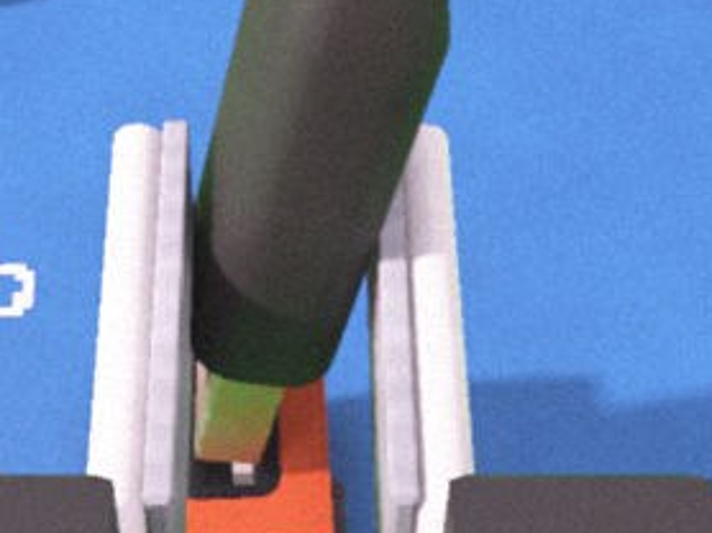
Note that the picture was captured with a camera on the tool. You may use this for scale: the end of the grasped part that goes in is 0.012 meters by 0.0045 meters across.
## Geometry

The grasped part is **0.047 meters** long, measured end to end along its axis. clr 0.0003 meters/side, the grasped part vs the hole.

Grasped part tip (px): (228, 392)
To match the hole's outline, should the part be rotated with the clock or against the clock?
against
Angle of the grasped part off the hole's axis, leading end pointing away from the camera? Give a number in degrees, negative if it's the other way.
-1
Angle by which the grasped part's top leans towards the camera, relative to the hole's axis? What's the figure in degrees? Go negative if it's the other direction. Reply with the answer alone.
-1
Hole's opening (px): (228, 409)
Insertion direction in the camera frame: [0.03, 0.62, 0.79]
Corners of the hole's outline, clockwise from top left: (192, 338), (261, 335), (265, 484), (193, 487)
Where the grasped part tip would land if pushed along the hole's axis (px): (229, 408)
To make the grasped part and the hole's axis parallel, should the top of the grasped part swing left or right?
Left
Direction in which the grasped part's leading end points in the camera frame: [-0.20, 0.63, 0.75]
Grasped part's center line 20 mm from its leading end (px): (284, 206)
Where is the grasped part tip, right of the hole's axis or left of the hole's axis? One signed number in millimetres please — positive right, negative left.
0
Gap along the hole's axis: 2 mm
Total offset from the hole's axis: 0 mm
